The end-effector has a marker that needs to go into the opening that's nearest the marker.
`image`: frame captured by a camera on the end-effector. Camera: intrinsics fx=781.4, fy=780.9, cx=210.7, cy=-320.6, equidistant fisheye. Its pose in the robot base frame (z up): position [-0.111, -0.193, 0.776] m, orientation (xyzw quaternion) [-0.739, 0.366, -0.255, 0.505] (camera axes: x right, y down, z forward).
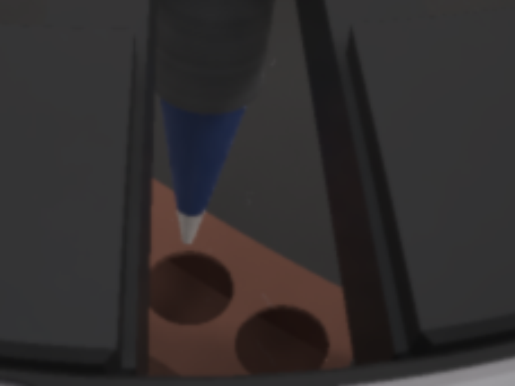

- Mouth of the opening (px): x=188, y=287
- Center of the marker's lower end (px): x=187, y=240
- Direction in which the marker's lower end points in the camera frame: [-0.09, 0.98, 0.17]
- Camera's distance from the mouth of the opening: 19.1 cm
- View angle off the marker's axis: 39°
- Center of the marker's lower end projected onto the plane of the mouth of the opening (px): x=188, y=290
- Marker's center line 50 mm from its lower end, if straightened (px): x=183, y=94
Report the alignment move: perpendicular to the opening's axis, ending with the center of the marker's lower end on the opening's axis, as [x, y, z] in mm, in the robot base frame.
[0.7, 0.6, 0.0]
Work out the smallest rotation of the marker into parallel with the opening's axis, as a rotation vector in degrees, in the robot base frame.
[3, -12, 0]
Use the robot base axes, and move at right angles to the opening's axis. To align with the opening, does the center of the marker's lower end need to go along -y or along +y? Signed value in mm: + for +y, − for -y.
1
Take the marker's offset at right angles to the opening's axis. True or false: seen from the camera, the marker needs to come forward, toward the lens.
False
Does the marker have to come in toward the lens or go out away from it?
out
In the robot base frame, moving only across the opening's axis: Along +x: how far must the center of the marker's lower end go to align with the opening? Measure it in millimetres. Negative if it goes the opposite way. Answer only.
1
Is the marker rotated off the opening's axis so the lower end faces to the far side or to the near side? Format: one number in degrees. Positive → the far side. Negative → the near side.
-11
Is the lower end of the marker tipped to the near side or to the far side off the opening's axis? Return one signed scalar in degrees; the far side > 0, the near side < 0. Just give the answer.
-11
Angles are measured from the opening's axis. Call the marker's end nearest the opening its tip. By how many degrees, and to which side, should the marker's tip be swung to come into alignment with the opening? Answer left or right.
5 degrees, right
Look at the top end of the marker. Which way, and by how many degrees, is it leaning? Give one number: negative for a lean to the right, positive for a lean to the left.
-5°
